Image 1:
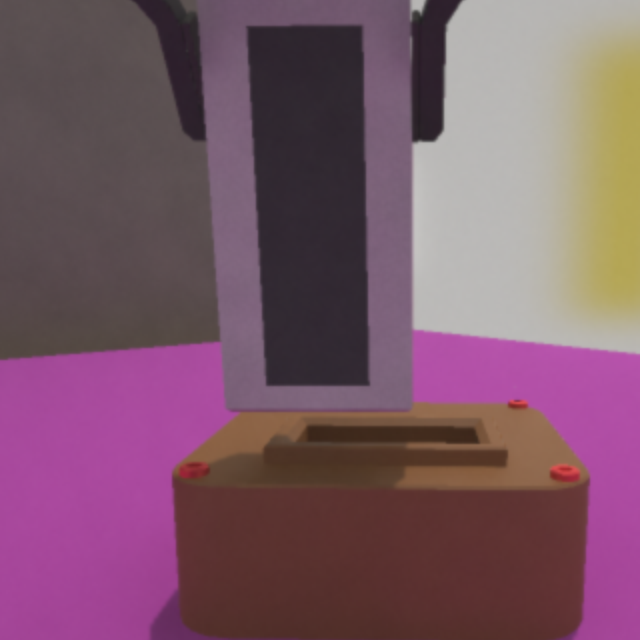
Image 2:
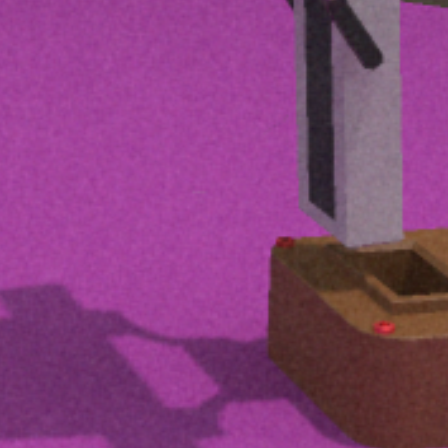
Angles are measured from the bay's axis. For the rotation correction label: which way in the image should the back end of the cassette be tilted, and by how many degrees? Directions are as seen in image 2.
Right, 3.4°

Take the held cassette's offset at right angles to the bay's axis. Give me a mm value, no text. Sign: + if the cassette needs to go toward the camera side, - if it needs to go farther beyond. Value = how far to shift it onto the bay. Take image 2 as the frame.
5.9

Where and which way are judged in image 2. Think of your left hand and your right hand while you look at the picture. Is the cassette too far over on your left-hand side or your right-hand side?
It's too far over on the left-hand side.

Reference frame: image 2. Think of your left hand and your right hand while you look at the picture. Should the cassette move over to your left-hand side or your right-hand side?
It should move over to the right-hand side.

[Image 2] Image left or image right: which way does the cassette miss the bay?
Image left
